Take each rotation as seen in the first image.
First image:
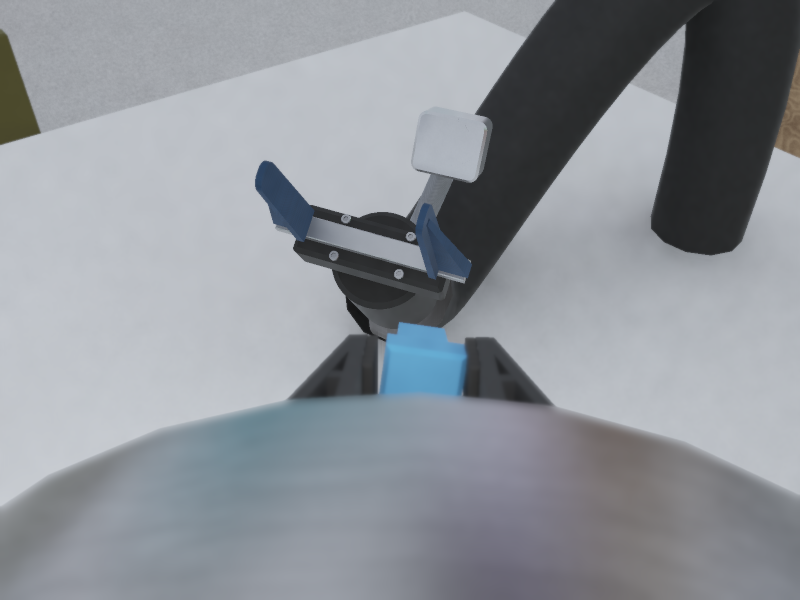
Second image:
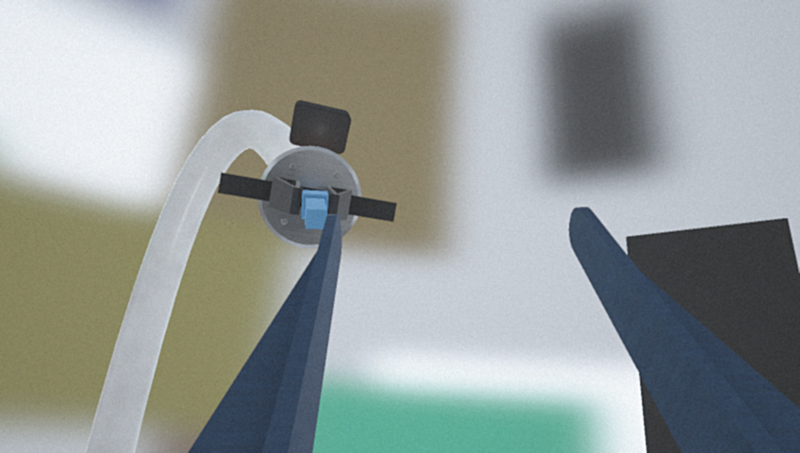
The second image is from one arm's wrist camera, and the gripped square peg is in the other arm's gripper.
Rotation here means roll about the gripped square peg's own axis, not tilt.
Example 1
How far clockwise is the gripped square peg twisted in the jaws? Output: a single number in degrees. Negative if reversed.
7
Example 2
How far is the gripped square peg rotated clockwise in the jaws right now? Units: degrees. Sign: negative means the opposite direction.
7
